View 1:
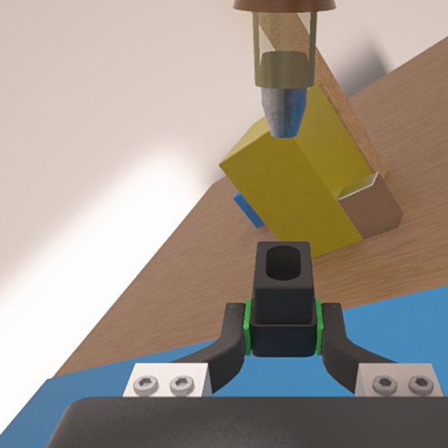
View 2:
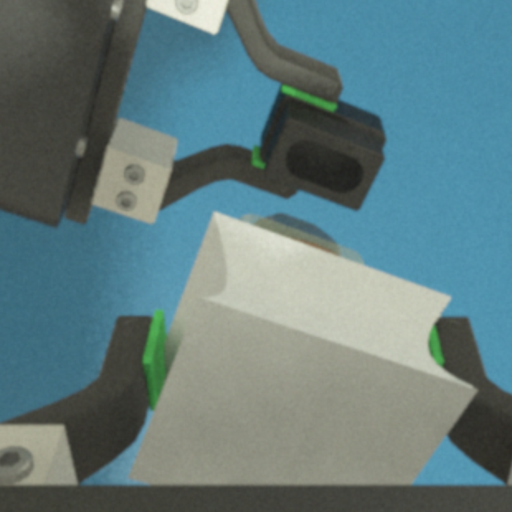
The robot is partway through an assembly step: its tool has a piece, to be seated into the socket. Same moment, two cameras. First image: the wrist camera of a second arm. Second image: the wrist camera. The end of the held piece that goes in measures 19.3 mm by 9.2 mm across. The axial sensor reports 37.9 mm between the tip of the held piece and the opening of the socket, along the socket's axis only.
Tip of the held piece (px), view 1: (284, 130)
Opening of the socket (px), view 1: (283, 261)
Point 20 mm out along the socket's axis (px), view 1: (283, 194)
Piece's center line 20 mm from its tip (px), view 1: (284, 19)
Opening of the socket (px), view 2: (324, 167)
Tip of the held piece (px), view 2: (294, 230)
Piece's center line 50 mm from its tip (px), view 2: (295, 381)
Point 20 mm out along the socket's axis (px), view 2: (328, 204)
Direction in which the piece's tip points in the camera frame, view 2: [0.00, -0.61, 0.79]
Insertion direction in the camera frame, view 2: [-0.01, -0.61, 0.79]
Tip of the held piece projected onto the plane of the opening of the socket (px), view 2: (292, 156)
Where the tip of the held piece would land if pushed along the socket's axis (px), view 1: (284, 277)
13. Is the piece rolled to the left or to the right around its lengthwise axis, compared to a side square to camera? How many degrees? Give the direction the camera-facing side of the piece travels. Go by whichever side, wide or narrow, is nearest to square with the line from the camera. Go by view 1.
Right, 0.1 degrees
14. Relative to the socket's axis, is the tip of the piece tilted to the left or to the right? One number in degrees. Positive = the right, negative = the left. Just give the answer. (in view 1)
-0.1
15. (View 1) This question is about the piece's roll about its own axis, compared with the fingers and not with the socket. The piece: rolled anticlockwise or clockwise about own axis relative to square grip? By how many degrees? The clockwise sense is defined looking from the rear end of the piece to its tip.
Clockwise, 21.9 degrees
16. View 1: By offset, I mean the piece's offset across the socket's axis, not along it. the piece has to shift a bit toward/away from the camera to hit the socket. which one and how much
away, 8.3 mm
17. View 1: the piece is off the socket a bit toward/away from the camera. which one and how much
toward, 8.3 mm
